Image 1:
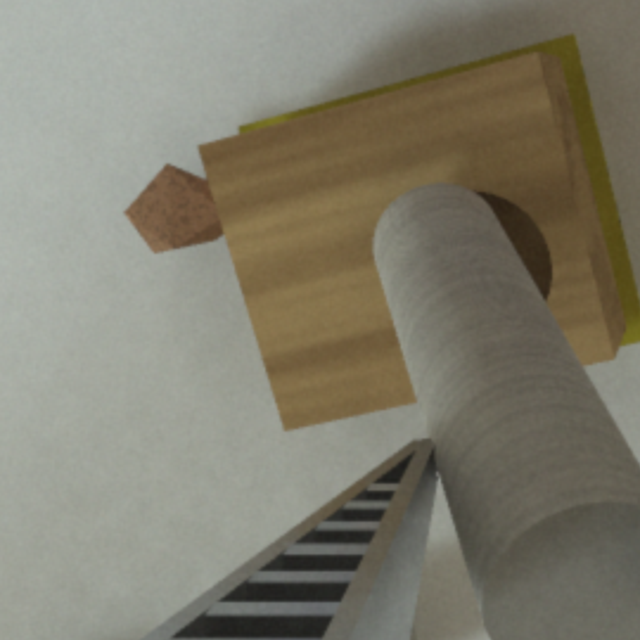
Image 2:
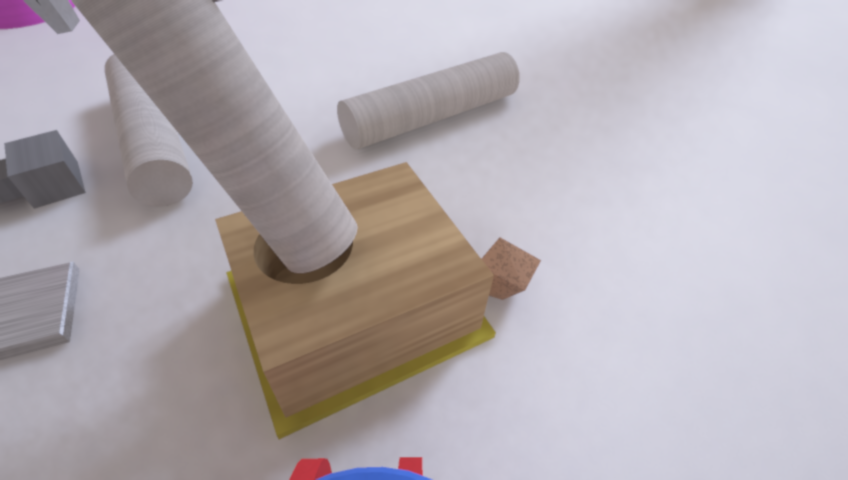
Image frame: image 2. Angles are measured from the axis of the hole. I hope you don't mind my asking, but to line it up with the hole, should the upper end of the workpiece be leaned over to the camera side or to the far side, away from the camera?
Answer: Camera side
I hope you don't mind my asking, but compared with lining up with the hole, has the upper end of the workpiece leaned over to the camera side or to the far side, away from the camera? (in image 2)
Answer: Far side
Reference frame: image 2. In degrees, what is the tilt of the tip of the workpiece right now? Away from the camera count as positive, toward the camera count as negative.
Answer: -18°
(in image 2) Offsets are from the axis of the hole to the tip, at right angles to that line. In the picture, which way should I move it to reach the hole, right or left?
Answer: left
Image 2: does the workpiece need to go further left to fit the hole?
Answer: yes
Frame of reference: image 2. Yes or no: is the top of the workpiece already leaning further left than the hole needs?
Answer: yes
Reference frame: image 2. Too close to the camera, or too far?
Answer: Too close.
